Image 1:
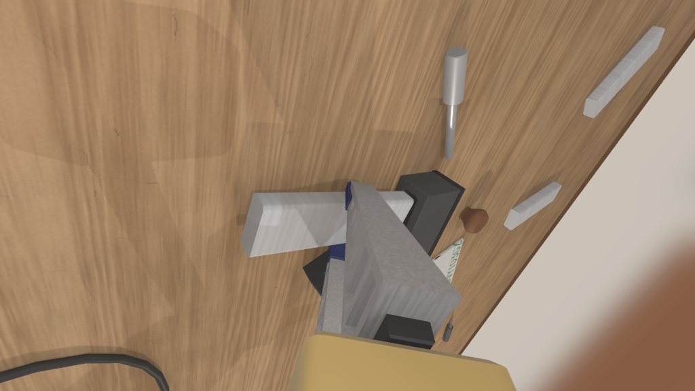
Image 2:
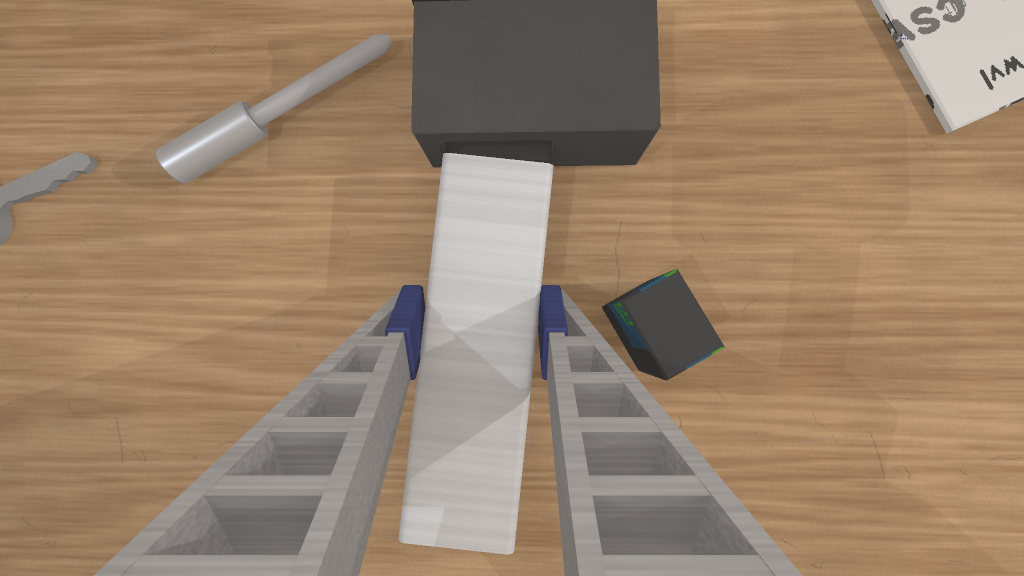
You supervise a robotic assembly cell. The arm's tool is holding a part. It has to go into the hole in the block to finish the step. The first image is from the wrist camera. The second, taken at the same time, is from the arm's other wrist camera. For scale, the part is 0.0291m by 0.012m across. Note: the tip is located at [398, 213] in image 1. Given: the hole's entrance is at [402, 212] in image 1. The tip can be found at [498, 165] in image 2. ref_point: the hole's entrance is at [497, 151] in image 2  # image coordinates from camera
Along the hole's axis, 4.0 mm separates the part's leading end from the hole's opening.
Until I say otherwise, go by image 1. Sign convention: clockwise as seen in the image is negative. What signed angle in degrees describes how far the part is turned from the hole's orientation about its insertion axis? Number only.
-2.0
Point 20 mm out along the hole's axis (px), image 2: [497, 223]
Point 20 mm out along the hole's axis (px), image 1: [380, 217]

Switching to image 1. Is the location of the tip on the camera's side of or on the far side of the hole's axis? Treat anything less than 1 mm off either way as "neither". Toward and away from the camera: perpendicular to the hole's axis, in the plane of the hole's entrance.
neither
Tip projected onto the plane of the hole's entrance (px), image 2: [498, 151]
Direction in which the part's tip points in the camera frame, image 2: [0.11, -0.99, 0.05]
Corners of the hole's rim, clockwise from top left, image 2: [438, 142], [554, 140], [551, 159], [447, 160]

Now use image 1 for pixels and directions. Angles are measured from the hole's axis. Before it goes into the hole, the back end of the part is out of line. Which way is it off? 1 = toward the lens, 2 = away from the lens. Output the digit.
1
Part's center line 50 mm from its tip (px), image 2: [478, 350]
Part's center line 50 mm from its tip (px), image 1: [337, 218]
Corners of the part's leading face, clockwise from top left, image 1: [402, 189], [414, 200], [394, 237], [383, 225]
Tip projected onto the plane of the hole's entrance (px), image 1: [402, 212]

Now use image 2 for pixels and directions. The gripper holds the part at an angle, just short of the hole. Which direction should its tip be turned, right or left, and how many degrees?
Left, 6.0 degrees

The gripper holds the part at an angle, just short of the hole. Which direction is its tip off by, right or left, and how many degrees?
Right, 6.0 degrees
